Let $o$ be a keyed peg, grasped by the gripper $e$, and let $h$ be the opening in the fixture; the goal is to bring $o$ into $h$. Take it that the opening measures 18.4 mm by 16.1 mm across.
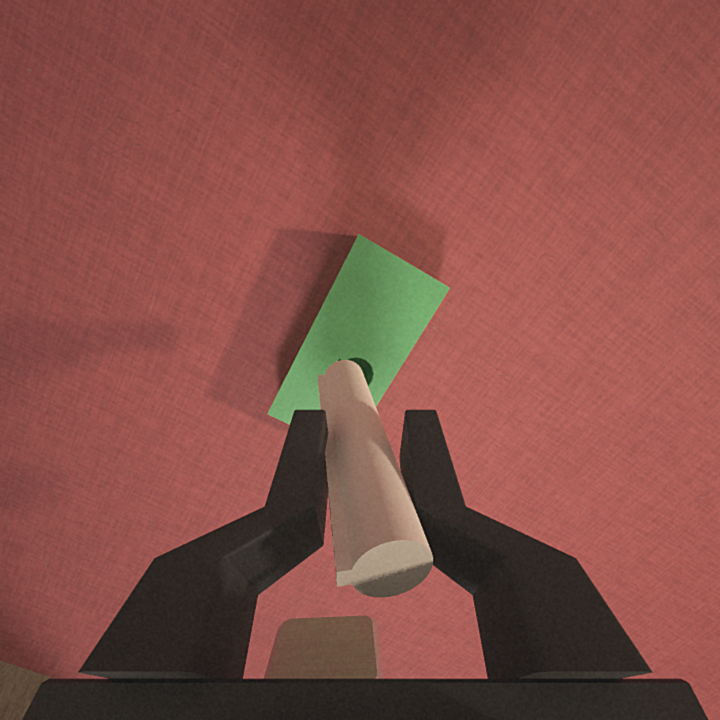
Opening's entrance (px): (355, 374)
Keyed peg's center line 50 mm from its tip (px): (368, 473)
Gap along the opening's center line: 30.8 mm
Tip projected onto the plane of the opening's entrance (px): (347, 353)
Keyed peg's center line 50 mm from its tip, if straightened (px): (330, 459)
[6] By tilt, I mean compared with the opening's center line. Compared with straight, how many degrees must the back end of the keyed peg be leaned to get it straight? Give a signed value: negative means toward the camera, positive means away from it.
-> -4°
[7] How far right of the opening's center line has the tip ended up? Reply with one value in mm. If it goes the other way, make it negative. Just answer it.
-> -4.7
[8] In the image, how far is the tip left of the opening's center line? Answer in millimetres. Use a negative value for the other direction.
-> 4.7
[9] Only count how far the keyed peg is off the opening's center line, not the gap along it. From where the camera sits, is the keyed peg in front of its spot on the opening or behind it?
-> in front
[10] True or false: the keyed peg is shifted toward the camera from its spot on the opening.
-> True
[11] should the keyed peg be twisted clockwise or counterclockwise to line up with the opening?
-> clockwise
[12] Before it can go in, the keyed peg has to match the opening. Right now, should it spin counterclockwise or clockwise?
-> clockwise
